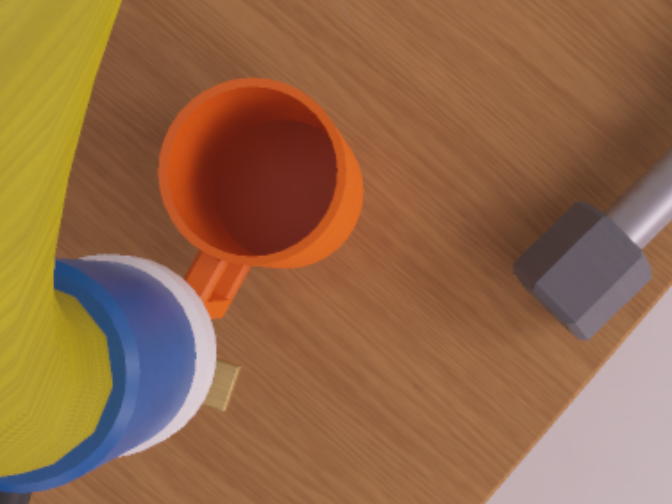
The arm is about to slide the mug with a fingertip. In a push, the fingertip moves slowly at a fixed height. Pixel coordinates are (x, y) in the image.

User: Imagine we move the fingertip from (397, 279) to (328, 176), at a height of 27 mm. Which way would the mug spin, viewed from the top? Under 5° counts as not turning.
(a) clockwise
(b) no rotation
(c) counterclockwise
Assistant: c
